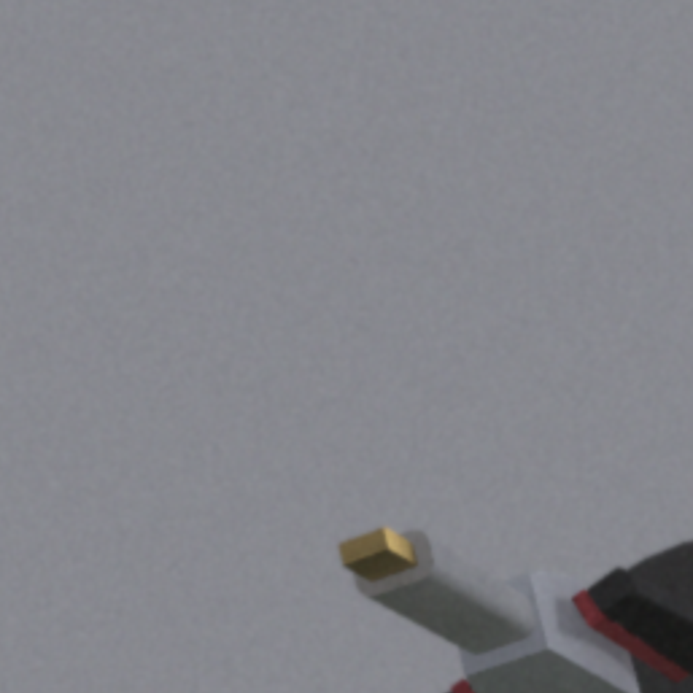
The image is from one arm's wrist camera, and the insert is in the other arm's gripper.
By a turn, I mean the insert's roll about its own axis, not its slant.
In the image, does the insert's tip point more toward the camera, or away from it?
Toward
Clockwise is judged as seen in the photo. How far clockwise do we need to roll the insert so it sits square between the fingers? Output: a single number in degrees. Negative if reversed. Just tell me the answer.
-18
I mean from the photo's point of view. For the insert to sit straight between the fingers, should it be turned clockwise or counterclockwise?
Counterclockwise
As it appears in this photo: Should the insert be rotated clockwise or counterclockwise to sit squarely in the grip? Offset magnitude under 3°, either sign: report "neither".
Counterclockwise
